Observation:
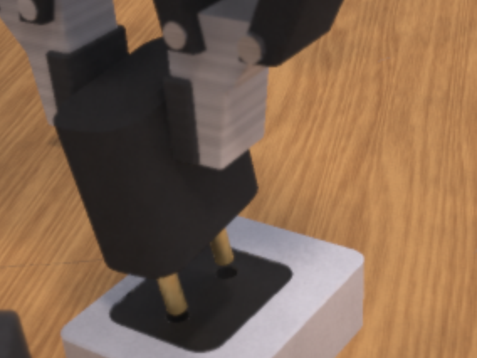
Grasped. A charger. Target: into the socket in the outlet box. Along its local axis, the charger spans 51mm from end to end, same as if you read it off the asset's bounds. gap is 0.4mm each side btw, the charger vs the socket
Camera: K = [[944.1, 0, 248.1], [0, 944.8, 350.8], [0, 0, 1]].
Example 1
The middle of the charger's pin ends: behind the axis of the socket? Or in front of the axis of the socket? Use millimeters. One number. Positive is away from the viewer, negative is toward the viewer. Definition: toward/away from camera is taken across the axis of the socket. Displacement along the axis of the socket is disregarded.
-0.1
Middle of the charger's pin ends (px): (202, 285)

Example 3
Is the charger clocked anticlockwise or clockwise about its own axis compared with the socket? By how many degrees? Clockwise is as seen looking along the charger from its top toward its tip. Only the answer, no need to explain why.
Anticlockwise, 0.6°
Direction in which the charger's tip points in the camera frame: [0.21, 0.76, 0.62]
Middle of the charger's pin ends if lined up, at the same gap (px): (201, 285)
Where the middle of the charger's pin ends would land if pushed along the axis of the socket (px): (202, 292)
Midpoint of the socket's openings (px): (202, 292)
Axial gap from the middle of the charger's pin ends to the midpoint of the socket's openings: 2.1 mm
